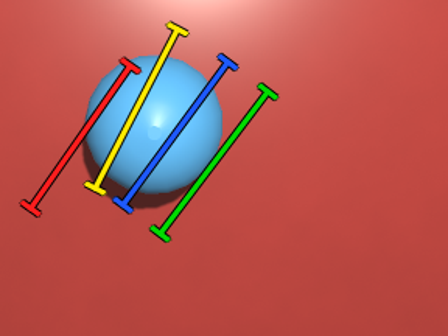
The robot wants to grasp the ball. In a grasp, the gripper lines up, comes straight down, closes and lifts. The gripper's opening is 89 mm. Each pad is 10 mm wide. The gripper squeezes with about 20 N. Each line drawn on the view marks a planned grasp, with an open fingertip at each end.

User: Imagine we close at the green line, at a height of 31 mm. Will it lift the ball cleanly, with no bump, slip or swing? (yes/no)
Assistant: no
